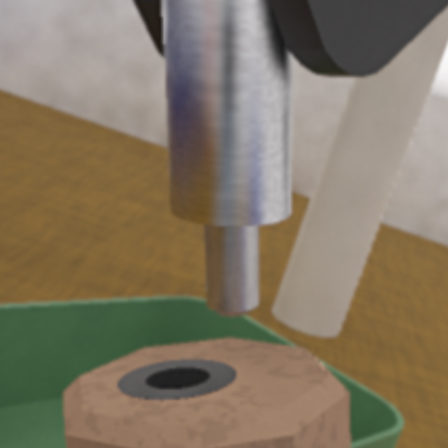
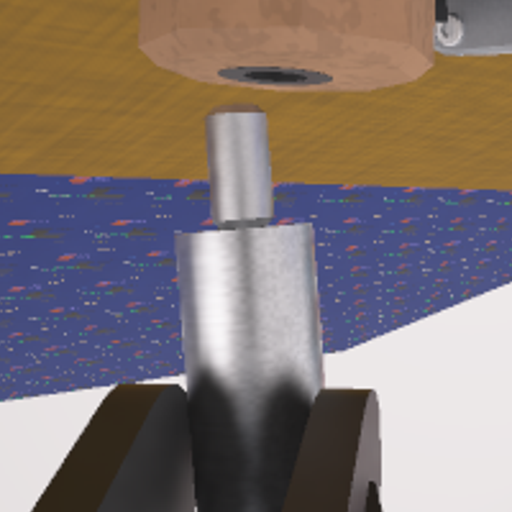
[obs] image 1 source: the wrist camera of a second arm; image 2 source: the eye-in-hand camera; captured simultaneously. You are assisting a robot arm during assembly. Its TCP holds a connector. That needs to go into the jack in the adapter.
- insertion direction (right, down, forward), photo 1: [0.00, 0.96, 0.29]
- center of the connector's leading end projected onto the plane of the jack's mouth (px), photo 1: (234, 348)
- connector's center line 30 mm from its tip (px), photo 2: (261, 440)
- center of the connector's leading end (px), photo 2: (234, 106)
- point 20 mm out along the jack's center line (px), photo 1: (160, 174)
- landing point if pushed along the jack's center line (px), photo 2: (236, 58)
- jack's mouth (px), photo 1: (178, 378)
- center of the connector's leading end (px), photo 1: (232, 310)
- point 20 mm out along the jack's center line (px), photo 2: (269, 277)
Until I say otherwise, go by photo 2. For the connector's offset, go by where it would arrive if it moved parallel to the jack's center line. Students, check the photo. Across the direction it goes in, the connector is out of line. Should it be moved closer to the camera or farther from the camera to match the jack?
Farther
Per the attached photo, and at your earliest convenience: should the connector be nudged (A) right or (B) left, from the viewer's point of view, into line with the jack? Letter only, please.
A
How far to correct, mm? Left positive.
-3.7 mm
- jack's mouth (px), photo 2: (275, 76)
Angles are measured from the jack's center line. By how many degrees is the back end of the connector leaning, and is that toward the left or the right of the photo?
6.3°, toward the right.
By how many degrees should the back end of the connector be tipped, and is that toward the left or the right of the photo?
6.3°, toward the left.
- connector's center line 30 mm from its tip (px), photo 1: (229, 14)
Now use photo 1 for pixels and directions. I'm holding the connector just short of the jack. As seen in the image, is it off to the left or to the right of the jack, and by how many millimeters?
To the right, 5.9 mm
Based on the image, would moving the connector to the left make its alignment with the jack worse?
No
